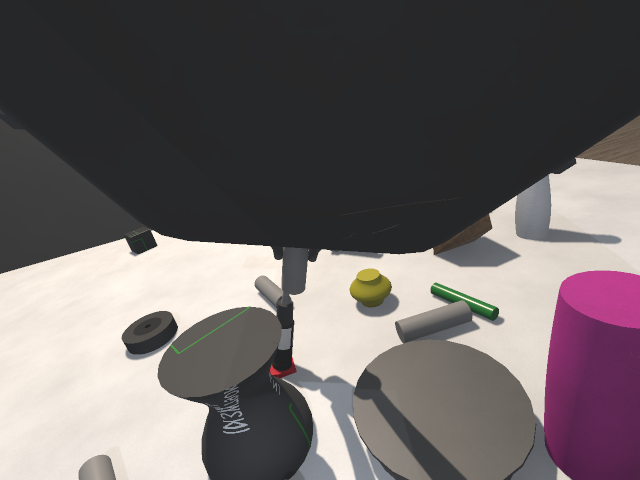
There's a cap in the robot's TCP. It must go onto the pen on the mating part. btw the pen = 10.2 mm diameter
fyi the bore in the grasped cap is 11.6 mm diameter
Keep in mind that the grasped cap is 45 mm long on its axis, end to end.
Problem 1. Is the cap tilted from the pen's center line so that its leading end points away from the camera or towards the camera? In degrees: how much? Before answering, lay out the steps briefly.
Leading end at (293, 287)
20 mm back along its center line: (295, 258)
If it were straight, that would be at (295, 255)
The difference has a component of 2.1 px towards the camera
At about 0.71 px/mm, that's 2.1 / 0.71 = 3.0 mm
Its back end leans asin(3.0 / 20) = 9° that way, so its leading end points away from the camera
Answer: away, 9°
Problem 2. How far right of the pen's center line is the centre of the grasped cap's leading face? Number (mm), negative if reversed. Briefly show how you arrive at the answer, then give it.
Leading end at (293, 287), pen at (286, 289)
Gap along the axis ≈ 1.6 mm
Pushed straight on, it lands at (293, 290)
Its miss has a component of 7.0 px right
Scale that way ≈ 1.75 px/mm
Offset = 7.0 / 1.75 = 4.0 mm
Answer: 4.0
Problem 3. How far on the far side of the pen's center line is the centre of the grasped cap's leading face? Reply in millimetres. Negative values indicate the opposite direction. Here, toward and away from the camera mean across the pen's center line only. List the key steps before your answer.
Leading end at (293, 287), pen at (286, 289)
Gap along the axis ≈ 1.6 mm
Pushed straight on, it lands at (293, 290)
Its miss has a component of 0.0 px towards the camera
Scale that way ≈ 0.84 px/mm
Offset = 0.0 / 0.84 = 0.0 mm
Answer: 0.0
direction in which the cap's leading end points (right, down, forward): [-0.09, 0.87, 0.48]
